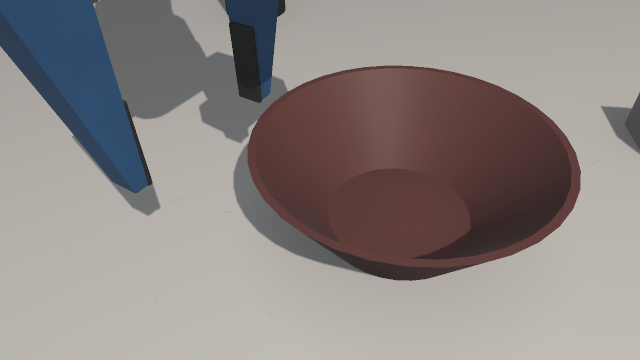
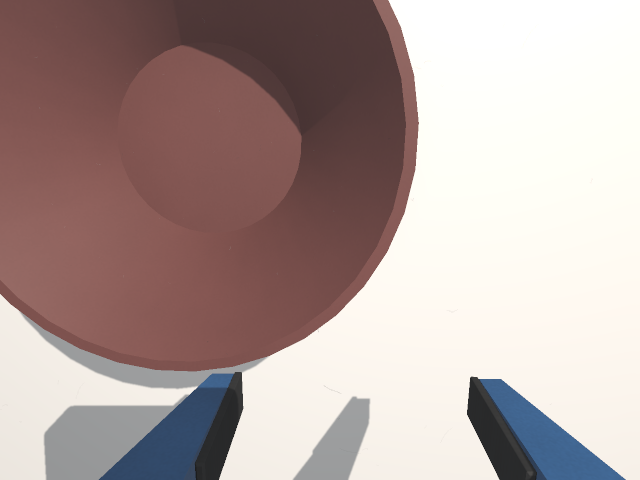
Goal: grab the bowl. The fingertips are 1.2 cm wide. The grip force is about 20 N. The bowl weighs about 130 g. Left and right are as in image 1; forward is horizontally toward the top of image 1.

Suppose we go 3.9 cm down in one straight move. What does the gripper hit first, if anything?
The bowl
